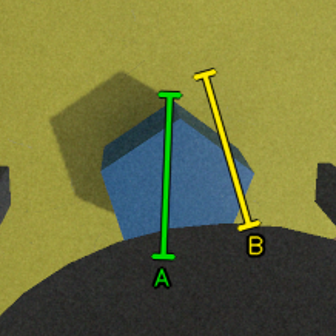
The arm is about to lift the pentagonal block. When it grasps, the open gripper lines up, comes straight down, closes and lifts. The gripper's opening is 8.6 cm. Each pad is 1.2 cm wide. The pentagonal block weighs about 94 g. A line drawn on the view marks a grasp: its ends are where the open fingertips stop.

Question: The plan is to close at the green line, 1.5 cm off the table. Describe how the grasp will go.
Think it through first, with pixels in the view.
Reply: Open fingertips: (163, 256) and (169, 94)
Way in: clear.
The fingers overlap it by 1.7 cm from their tips.
Width at the pads: 6.6 cm
Once gripped, the pads press on it head-on.
Weight: about 94 g
Center of mass: (173, 181), 0.6 cm horizontally from the middle of where it's gripped
The pads can hold that.
Answer: It's held firmly, and lifts cleanly.
